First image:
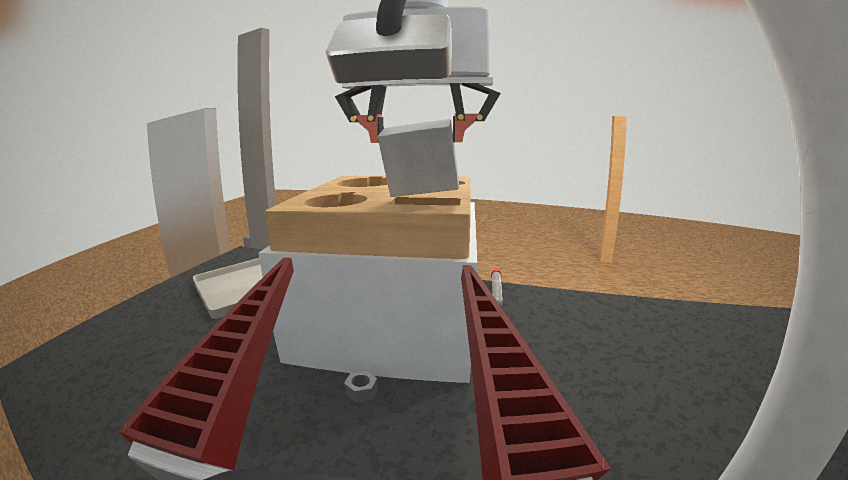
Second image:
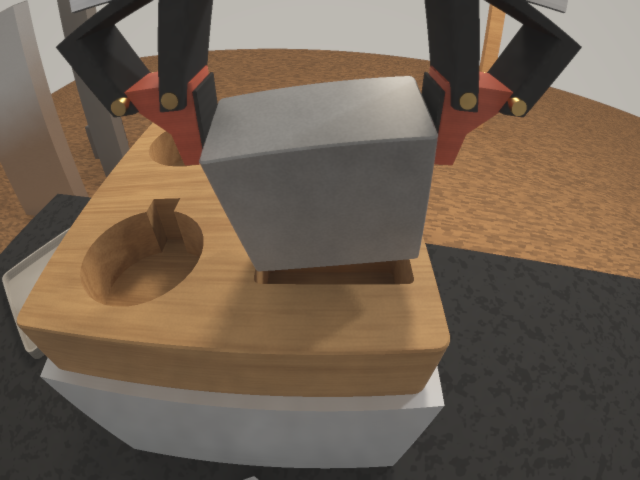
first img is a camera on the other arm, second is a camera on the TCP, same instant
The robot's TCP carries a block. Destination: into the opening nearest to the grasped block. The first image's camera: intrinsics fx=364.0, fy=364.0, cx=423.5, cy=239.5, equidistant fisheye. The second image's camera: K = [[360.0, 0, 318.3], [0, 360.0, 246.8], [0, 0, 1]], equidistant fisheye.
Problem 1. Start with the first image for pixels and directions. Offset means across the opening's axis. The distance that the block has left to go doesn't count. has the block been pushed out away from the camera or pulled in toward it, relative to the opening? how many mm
pulled in toward the camera, 1.2 mm
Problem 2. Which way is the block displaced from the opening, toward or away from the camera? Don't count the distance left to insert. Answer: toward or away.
toward
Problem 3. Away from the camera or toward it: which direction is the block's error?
Toward the camera.
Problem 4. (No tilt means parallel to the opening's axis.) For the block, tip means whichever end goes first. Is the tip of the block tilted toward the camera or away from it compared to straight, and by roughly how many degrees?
Away from the camera, 11.9°
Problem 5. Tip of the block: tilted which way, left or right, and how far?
8.9° to the right
